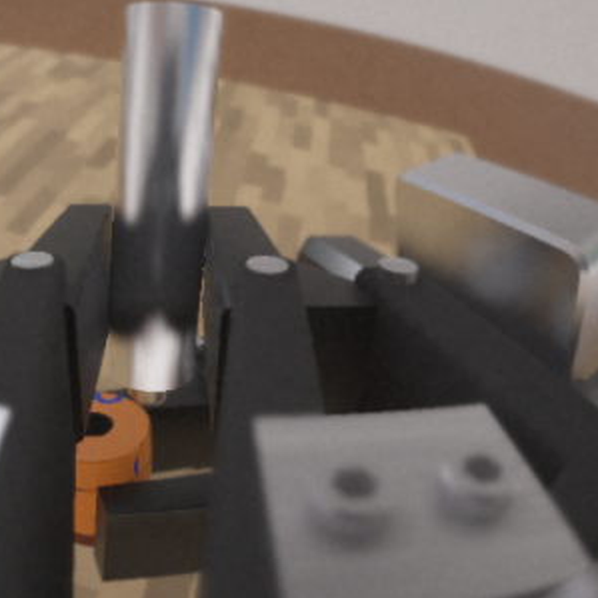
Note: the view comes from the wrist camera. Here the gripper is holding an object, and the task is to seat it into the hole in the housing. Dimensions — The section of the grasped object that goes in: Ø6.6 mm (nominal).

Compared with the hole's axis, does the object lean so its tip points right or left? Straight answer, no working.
left
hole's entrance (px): (93, 424)
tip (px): (148, 398)
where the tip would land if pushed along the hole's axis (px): (148, 427)
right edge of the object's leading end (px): (163, 398)
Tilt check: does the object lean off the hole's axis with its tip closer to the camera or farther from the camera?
closer
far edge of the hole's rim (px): (93, 412)
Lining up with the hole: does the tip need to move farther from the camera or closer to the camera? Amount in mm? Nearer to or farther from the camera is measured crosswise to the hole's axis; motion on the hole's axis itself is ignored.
1.3 mm farther
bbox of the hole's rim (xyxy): [74, 412, 112, 436]
